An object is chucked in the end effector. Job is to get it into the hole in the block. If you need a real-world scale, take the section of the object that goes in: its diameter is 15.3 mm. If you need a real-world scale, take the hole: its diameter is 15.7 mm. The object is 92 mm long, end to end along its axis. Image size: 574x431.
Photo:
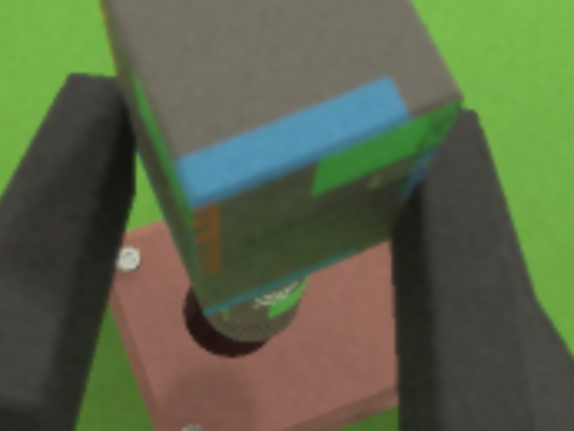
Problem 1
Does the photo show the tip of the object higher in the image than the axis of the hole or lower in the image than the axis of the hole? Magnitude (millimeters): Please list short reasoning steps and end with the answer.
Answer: Lower end at (250, 294), hole at (231, 310)
Gap along the axis ≈ 11.0 mm
Pushed straight in, it lands at (247, 309)
Its miss has a component of 1.6 px toward the top of the picture
Scale that way ≈ 5.92 px/mm
Offset = 1.6 / 5.92 = 0.3 mm
Answer: 0.3 mm higher
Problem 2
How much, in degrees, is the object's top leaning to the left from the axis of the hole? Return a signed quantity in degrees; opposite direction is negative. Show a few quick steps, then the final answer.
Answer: Lower end at (250, 294)
50 mm back along its center line: (258, 198)
If it were straight, that would be at (269, 191)
The difference has a component of 11.2 px to the left
At about 9.24 px/mm, that's 11.2 / 9.24 = 1.2 mm
Its top leans asin(1.2 / 50) = 1° that way, so its lower end points to the right
Answer: 1
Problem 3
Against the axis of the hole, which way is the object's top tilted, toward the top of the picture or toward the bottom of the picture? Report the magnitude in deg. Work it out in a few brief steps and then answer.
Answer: Lower end at (250, 294)
50 mm back along its center line: (258, 198)
If it were straight, that would be at (269, 191)
The difference has a component of 6.9 px toward the bottom of the picture
At about 8.71 px/mm, that's 6.9 / 8.71 = 0.8 mm
Its top leans asin(0.8 / 50) = 1° that way, so its lower end points toward the top of the picture
Answer: 1° down
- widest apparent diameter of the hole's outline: 97 px
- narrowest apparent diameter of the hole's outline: 92 px
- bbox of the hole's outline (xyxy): [183, 264, 279, 357]
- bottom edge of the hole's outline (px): (231, 357)
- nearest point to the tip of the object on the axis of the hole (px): (233, 295)
